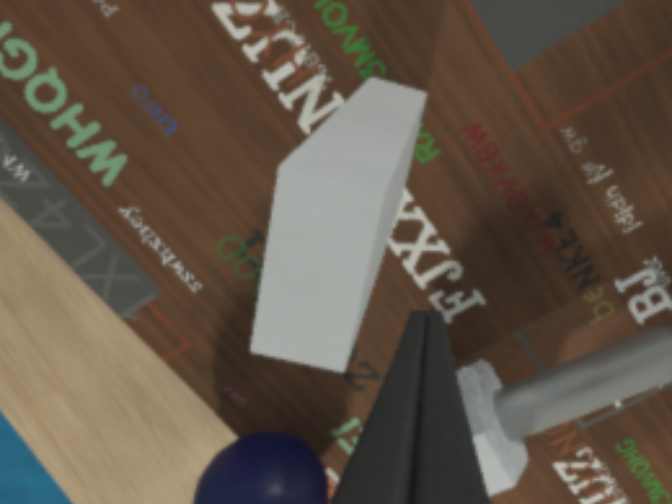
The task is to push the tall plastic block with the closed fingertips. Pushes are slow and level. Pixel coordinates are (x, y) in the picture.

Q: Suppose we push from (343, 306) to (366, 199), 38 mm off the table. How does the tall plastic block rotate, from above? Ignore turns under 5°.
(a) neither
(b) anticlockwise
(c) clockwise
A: a

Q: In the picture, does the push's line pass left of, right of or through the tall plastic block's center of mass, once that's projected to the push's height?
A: Through it

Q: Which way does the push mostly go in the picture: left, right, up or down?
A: up
